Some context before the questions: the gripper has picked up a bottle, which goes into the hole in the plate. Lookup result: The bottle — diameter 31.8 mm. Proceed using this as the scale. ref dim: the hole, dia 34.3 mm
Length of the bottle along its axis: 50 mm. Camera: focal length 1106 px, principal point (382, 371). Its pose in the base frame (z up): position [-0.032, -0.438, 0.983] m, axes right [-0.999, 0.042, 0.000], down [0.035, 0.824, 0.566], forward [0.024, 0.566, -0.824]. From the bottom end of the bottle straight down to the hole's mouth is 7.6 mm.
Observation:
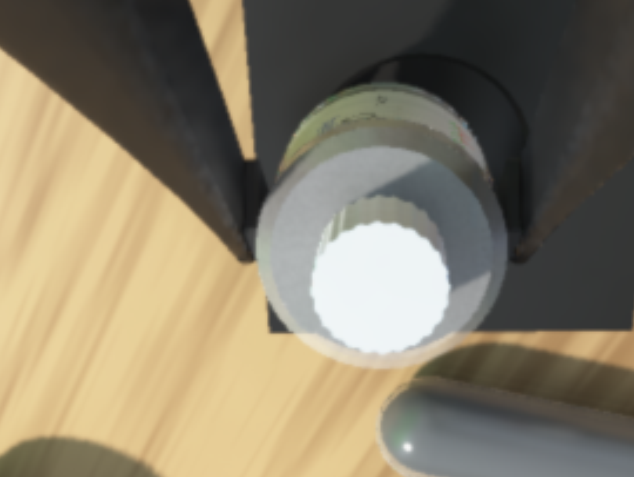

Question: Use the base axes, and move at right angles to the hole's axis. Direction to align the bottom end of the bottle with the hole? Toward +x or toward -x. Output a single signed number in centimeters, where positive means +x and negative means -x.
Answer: -0.58
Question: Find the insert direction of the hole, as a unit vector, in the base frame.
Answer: [0.00, 0.00, -1.00]
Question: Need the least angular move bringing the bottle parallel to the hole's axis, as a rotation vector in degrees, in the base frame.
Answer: [-11, 0, 0]
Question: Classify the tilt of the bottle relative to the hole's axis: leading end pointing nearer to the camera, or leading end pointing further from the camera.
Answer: Further
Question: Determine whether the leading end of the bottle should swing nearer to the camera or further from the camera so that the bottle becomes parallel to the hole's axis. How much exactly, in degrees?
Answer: 11 degrees nearer
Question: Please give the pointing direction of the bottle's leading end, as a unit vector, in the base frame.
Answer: [0.00, 0.19, -0.98]
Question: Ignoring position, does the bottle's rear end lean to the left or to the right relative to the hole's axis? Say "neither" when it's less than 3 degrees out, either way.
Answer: neither
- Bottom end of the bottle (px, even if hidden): (384, 184)
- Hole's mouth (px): (419, 164)
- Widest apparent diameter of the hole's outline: 212 px
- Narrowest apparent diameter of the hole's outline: 196 px
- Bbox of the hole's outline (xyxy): [314, 61, 525, 257]
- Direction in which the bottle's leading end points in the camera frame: [0.01, -0.40, 0.92]
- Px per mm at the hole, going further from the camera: 5.8
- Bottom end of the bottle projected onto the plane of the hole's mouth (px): (384, 164)
